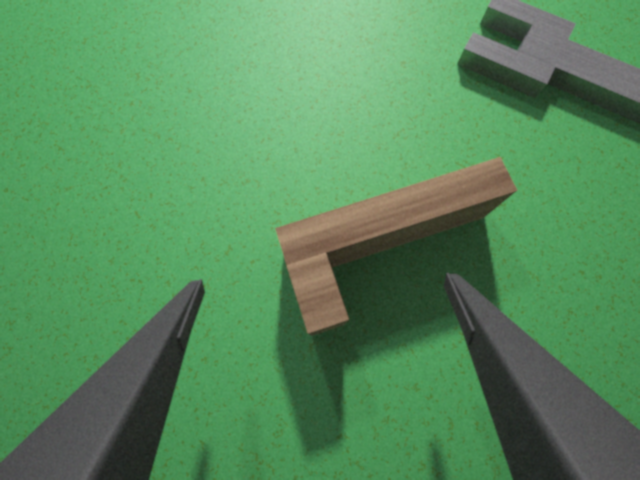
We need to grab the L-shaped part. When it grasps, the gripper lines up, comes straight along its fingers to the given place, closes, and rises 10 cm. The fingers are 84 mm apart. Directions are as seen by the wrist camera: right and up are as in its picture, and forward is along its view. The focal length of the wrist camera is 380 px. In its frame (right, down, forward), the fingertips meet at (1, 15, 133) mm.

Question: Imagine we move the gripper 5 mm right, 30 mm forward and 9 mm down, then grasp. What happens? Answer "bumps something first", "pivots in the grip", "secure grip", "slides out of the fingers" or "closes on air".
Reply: secure grip

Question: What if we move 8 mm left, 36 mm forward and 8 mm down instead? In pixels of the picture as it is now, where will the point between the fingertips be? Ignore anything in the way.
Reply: (304, 291)
